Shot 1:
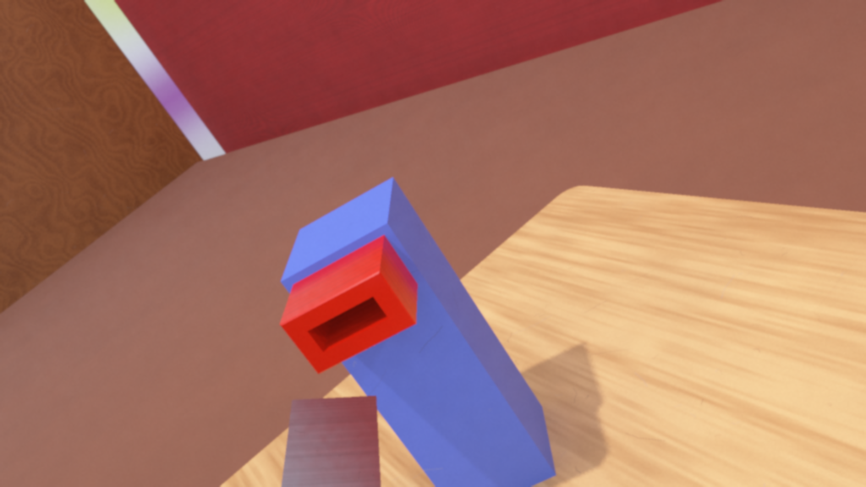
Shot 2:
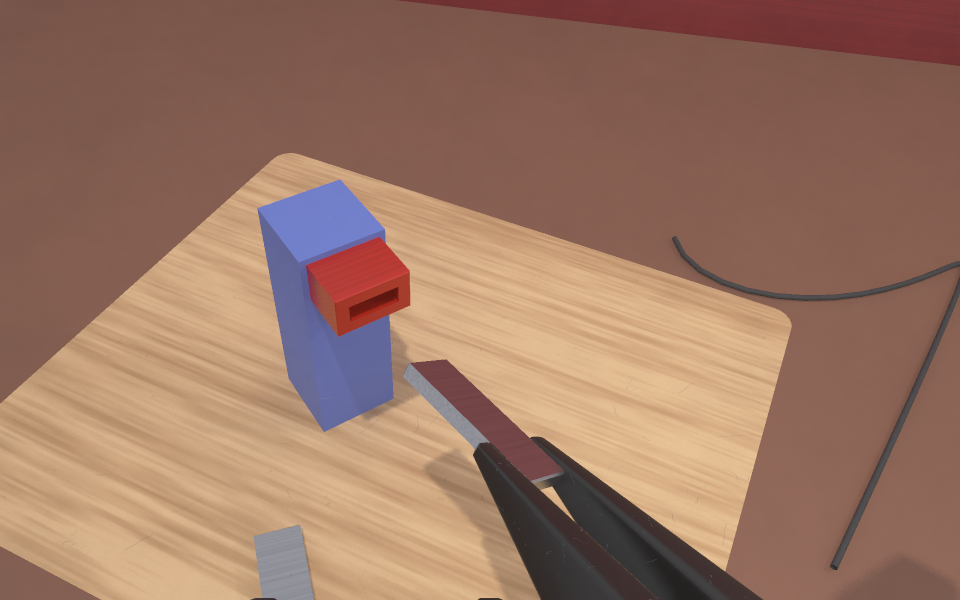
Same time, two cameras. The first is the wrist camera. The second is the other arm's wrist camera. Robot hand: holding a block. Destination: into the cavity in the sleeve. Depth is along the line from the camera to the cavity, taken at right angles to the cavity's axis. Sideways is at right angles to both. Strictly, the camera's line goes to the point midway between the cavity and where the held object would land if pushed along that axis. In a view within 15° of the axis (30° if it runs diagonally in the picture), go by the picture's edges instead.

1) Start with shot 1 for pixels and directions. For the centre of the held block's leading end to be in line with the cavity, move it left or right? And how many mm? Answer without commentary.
0.6 mm left
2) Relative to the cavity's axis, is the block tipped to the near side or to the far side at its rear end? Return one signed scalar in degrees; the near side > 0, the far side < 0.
4
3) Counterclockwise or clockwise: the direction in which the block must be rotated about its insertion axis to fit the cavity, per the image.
counterclockwise
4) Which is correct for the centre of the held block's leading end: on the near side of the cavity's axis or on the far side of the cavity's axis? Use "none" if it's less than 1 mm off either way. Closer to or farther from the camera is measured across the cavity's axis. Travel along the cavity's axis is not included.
none
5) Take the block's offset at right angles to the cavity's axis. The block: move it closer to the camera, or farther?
Closer
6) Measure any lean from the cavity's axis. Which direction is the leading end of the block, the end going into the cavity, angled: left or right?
left
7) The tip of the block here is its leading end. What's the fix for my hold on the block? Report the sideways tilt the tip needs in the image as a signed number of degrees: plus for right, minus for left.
5°
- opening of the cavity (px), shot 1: (347, 324)
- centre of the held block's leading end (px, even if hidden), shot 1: (335, 407)
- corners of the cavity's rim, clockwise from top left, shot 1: (307, 331), (373, 296), (388, 318), (323, 352)
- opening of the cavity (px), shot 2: (374, 304)
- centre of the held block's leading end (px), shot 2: (423, 366)
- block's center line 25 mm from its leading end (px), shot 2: (467, 409)
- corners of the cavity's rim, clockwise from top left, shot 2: (348, 307), (398, 286), (398, 301), (350, 322)
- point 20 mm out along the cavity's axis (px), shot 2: (400, 336)
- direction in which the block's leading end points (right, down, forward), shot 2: [-0.65, -0.55, 0.52]
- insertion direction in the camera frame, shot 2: [-0.56, -0.60, 0.57]
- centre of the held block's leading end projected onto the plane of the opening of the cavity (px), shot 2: (374, 305)
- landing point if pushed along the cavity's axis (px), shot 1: (349, 327)
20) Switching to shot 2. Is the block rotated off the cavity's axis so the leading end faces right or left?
left
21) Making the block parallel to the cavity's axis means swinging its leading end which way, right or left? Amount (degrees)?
6° right
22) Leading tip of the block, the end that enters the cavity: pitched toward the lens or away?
Toward the lens
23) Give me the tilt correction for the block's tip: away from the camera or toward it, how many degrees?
Away from the camera, 2°
